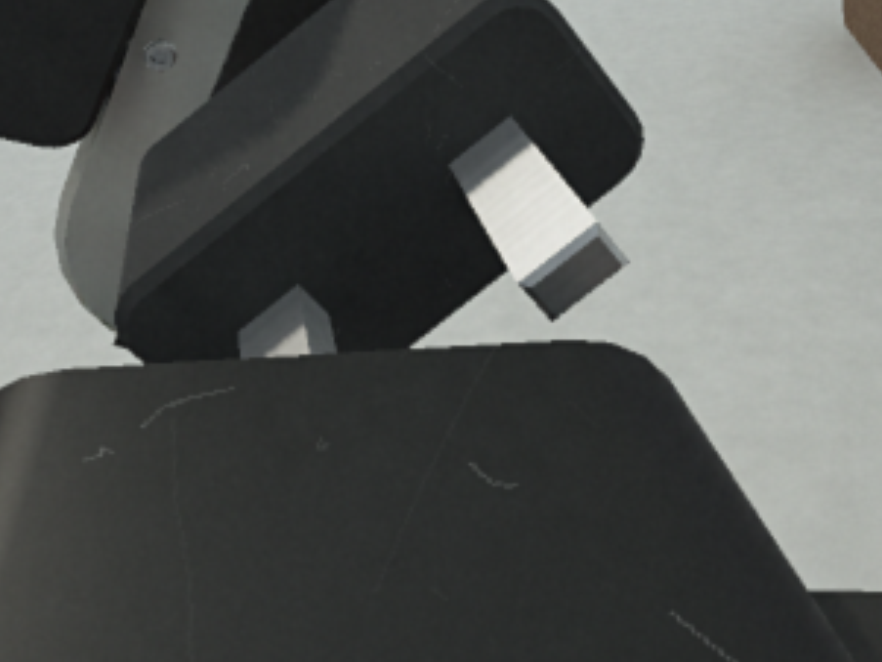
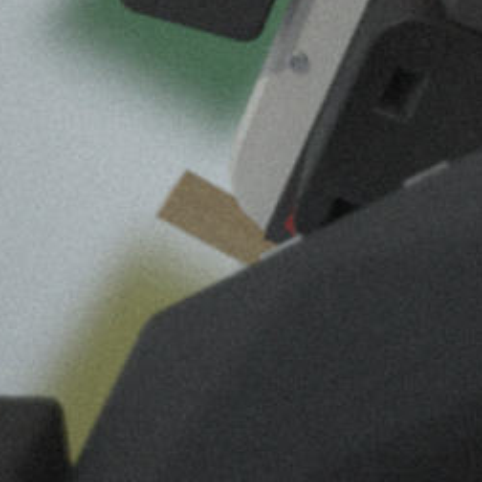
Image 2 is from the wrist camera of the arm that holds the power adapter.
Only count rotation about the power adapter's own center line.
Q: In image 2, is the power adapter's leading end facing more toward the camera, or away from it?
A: away
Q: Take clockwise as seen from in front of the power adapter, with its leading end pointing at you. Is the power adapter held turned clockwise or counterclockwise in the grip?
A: clockwise
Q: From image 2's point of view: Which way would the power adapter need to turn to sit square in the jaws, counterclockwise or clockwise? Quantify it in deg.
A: clockwise, 29.2 deg
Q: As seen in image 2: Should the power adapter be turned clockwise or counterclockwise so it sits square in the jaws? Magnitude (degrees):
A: clockwise, 29.2 deg
